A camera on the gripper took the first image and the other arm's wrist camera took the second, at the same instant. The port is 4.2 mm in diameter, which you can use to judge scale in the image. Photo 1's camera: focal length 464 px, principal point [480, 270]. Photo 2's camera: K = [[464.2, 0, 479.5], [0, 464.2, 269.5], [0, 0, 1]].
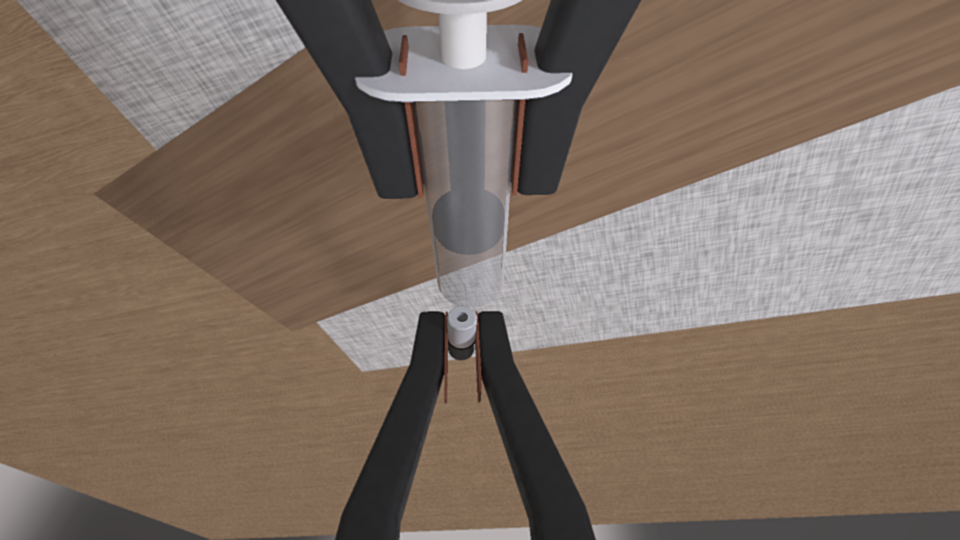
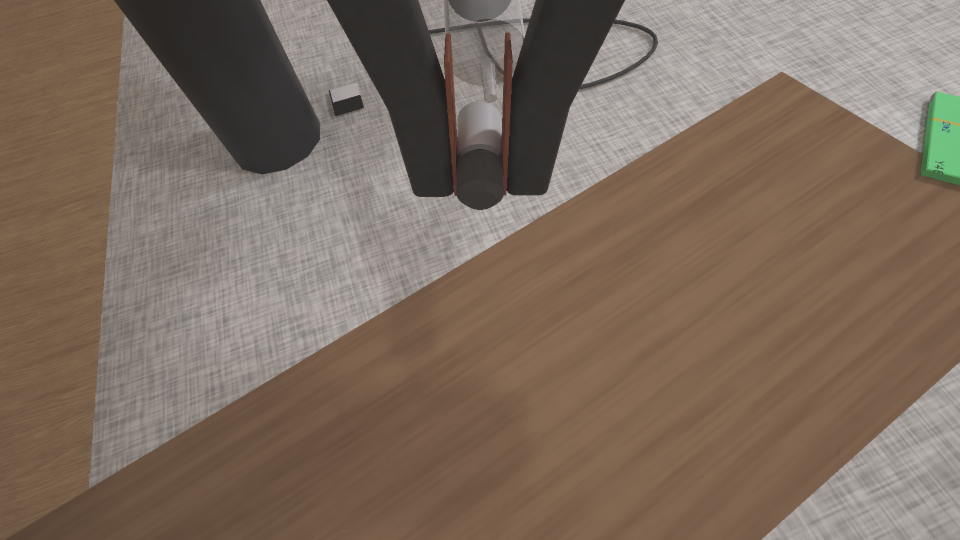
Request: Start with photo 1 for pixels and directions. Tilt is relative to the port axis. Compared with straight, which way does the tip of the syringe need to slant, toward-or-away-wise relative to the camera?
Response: Toward the camera
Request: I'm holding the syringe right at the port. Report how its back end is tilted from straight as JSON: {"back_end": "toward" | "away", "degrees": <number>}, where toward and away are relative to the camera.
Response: {"back_end": "toward", "degrees": 3}
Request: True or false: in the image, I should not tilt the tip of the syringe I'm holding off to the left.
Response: False
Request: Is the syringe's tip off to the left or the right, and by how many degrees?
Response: The right, 3°
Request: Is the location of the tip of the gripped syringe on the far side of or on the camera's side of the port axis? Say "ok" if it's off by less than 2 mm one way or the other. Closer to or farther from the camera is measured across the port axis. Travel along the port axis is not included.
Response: ok
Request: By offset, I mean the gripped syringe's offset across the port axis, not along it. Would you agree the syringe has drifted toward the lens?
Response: No
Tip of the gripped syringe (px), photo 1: [471, 303]
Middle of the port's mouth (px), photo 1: [462, 317]
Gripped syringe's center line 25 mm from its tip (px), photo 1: [469, 259]
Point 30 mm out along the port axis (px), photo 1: [464, 262]
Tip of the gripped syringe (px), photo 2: [490, 98]
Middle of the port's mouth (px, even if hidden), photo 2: [479, 117]
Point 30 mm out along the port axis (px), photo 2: [477, 33]
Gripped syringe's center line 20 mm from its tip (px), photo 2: [485, 40]
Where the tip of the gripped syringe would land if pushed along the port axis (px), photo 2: [491, 119]
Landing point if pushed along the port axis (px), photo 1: [470, 315]
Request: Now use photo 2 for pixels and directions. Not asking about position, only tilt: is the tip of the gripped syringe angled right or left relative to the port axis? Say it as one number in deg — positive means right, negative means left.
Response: 3
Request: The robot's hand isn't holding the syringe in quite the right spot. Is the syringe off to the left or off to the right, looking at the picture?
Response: It's off to the right.
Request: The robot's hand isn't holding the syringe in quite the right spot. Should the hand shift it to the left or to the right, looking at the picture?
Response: It should shift it to the left.
